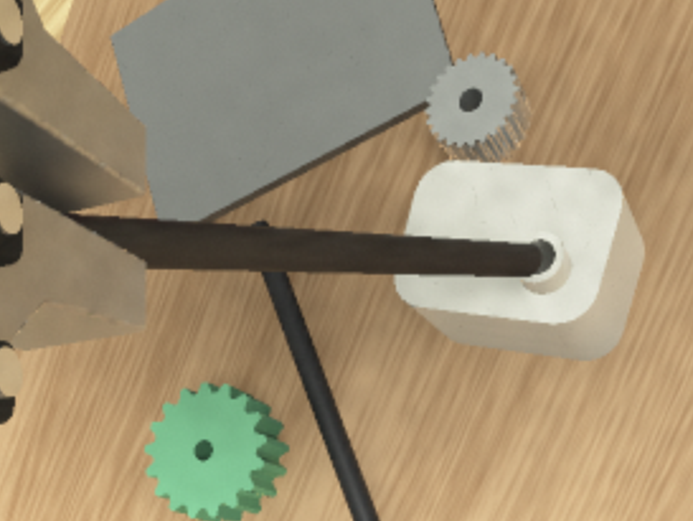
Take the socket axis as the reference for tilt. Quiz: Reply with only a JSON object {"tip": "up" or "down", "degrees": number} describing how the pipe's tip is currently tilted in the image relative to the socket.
{"tip": "up", "degrees": 12}

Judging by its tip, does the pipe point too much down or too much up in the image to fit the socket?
up

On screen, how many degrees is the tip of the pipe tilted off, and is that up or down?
12°, up

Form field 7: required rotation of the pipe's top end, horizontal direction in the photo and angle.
Right, 15°

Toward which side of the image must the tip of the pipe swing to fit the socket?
Left

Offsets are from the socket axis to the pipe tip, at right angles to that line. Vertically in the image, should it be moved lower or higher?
Higher

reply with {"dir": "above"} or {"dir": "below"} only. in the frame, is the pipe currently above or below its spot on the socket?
{"dir": "below"}
